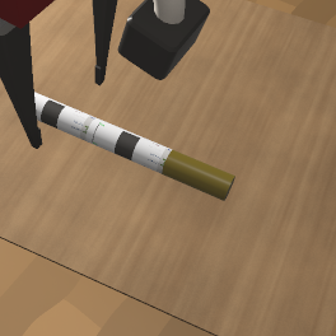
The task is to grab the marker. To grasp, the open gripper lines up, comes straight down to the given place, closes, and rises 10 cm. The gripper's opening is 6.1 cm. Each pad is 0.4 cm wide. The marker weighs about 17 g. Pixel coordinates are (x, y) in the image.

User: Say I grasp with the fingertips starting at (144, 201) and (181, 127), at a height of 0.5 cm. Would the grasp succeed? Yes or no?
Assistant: Yes
